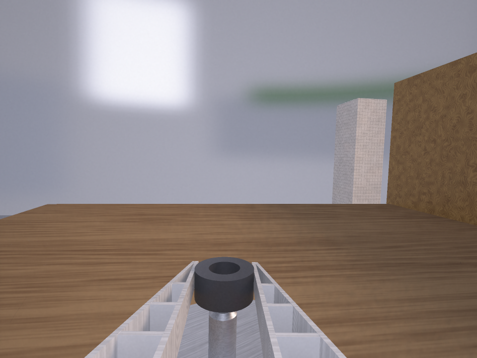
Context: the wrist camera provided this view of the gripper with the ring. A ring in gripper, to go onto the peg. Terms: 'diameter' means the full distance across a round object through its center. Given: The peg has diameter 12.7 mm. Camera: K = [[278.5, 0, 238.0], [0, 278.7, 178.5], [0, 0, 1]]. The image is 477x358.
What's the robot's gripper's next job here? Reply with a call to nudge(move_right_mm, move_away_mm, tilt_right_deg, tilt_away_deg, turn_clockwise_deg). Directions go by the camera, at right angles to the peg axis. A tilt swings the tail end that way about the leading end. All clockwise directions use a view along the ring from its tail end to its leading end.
nudge(-0.3, 0.0, 0, 1, 0)
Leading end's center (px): (224, 296)
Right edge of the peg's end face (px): (232, 308)
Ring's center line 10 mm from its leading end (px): (224, 275)
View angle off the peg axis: 61°
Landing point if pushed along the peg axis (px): (223, 308)
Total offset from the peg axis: 0.3 mm
